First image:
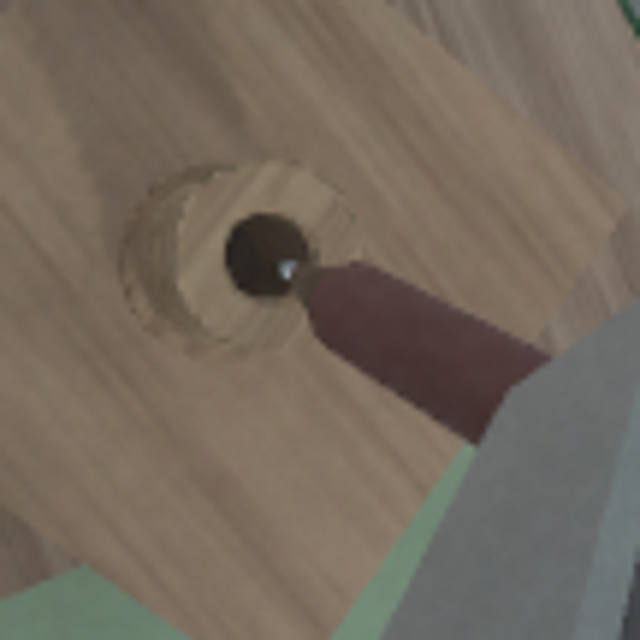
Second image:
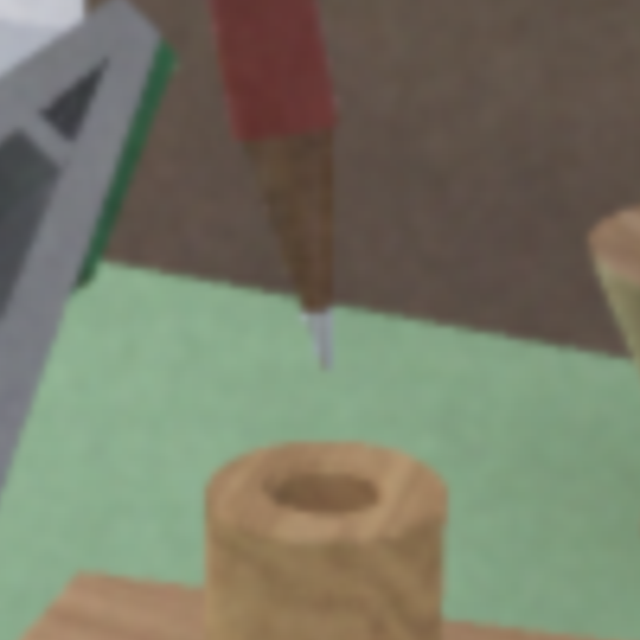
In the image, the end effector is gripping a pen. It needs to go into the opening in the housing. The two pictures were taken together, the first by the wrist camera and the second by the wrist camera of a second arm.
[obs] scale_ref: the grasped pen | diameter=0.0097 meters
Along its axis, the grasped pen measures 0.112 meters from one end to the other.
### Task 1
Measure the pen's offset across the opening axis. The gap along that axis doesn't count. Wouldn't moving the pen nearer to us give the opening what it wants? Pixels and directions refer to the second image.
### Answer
Yes

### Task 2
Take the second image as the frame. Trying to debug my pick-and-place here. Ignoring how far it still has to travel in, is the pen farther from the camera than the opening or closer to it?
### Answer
Farther

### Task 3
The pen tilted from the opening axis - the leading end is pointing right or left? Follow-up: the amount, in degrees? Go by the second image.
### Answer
11° right

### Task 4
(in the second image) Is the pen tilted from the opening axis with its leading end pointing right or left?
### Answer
right

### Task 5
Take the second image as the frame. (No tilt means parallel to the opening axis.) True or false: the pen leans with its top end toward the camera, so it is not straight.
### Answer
False
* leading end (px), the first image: x=284, y=268
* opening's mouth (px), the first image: x=268, y=255
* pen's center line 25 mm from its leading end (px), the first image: x=364, y=315
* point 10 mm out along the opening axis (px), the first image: x=286, y=253
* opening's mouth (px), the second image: x=327, y=486
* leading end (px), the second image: x=327, y=369
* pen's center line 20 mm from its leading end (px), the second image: x=290, y=156
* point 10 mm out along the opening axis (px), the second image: x=328, y=387
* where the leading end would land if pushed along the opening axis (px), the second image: x=325, y=479
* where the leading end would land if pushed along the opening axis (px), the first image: x=264, y=269

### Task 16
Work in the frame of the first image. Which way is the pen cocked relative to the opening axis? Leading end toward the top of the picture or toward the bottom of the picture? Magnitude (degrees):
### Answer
12° up

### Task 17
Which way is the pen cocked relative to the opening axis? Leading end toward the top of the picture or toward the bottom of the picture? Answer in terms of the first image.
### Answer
up
